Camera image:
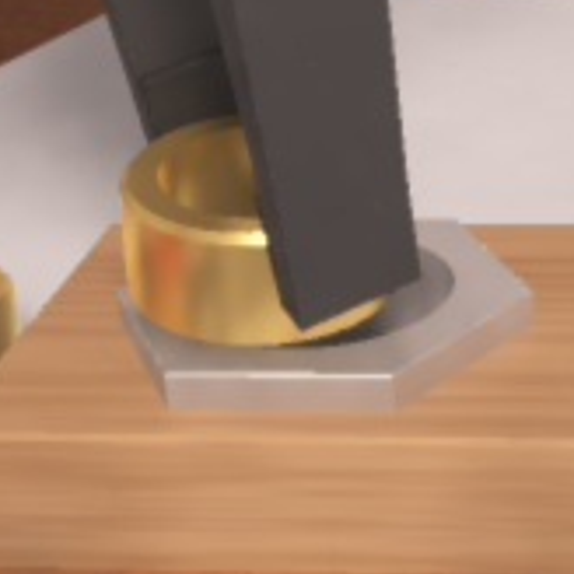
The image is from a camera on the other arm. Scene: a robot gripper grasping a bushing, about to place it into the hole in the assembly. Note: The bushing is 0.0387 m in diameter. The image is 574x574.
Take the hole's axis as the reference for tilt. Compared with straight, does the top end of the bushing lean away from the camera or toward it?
toward
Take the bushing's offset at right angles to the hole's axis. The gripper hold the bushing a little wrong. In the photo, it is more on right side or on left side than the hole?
Left side
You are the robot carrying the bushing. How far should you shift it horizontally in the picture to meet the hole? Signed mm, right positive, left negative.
+7.7 mm
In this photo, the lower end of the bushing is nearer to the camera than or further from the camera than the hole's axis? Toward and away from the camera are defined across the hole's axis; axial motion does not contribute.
Nearer
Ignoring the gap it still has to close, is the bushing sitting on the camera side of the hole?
Yes
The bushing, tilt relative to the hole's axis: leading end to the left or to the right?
Left
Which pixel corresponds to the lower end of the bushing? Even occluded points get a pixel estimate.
(266, 272)
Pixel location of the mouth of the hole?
(322, 289)
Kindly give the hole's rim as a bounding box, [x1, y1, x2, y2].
[188, 236, 454, 348]
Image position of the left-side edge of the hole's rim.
(187, 304)
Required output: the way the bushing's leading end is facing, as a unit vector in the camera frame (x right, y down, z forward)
[-0.03, 0.89, 0.46]
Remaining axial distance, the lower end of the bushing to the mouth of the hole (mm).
5.3 mm
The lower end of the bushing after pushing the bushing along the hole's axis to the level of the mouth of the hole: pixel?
(269, 305)
